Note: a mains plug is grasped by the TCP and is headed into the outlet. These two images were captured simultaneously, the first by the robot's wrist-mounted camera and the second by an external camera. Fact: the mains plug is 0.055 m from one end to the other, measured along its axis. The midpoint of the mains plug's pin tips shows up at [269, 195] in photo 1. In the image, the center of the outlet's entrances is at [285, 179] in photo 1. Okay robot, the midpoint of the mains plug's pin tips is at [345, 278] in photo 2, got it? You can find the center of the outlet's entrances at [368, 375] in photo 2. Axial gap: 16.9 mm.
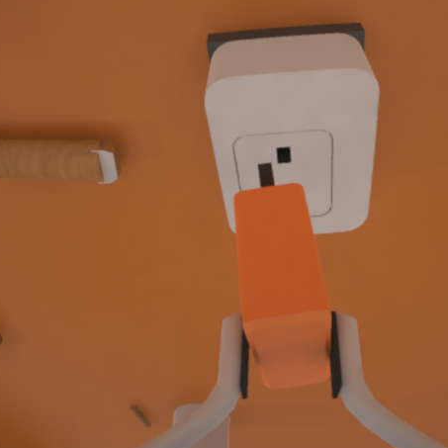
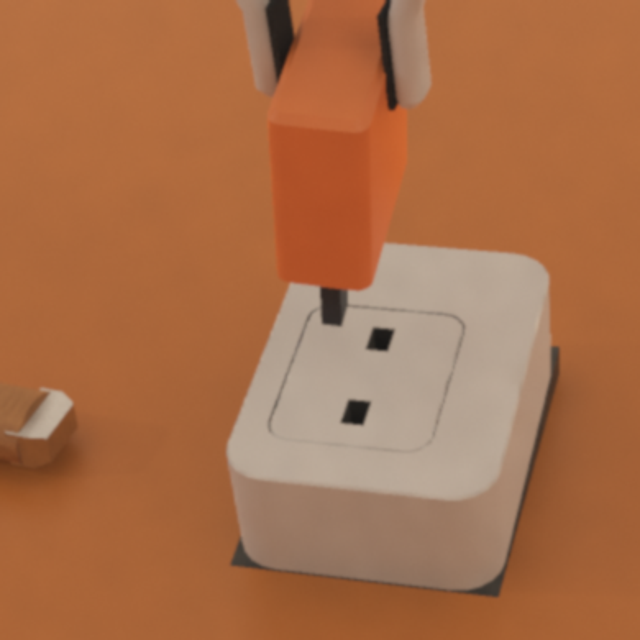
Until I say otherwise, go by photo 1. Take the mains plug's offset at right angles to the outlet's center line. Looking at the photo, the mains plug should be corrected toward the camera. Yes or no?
No

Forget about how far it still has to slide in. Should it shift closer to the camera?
No

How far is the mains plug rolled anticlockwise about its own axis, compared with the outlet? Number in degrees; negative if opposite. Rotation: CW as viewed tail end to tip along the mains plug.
2

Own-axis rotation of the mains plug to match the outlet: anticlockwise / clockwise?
Clockwise

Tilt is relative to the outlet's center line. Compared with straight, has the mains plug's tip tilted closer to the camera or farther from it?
Closer to the camera.

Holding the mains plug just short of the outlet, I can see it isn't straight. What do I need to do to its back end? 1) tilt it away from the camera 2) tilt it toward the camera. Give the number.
2

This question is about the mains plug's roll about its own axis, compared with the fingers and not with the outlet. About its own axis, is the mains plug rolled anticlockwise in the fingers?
Yes

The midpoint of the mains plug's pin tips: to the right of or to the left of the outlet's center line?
Left

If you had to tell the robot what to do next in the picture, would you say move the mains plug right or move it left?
I'd say move it right.
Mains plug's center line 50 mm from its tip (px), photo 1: [291, 342]
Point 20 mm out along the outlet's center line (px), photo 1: [288, 221]
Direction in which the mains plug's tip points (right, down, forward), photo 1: [-0.10, -0.67, 0.74]
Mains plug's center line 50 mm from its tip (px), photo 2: [339, 73]
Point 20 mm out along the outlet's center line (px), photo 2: [360, 299]
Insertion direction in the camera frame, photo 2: [0.08, 0.70, 0.71]
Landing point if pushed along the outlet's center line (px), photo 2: [353, 342]
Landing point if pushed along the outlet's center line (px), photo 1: [268, 160]

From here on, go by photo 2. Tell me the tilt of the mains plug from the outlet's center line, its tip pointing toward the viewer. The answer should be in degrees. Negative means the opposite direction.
-3

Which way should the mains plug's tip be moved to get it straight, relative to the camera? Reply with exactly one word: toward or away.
toward
